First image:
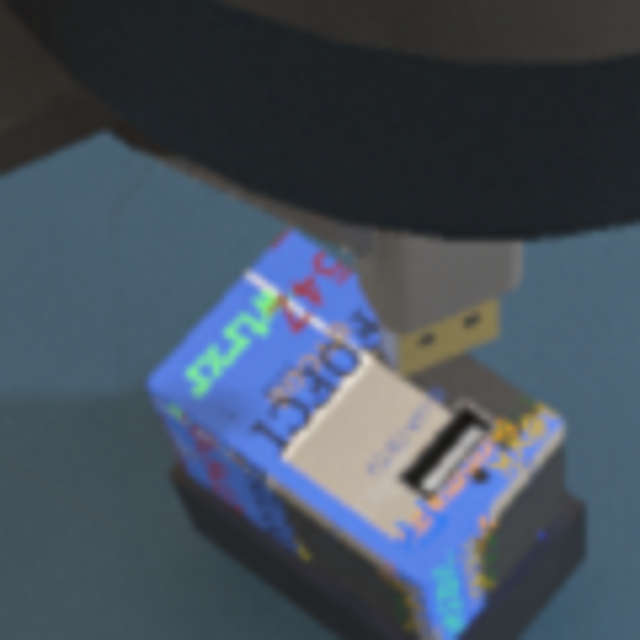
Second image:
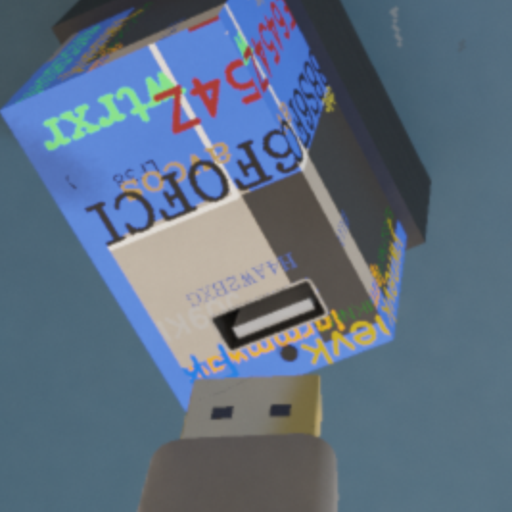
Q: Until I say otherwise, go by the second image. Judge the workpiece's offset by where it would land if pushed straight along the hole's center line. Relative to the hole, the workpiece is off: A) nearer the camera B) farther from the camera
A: A
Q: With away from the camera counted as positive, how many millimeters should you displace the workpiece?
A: 3.6 mm
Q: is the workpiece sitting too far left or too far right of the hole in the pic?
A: too far right
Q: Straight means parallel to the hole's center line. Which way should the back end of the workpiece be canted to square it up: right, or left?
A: It should be canted left.
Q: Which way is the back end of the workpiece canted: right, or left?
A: It's canted right.
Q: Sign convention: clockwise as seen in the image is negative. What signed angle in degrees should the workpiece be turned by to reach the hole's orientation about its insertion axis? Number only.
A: 24
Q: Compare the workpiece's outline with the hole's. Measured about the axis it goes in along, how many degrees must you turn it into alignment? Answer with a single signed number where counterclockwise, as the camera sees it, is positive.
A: +24 degrees
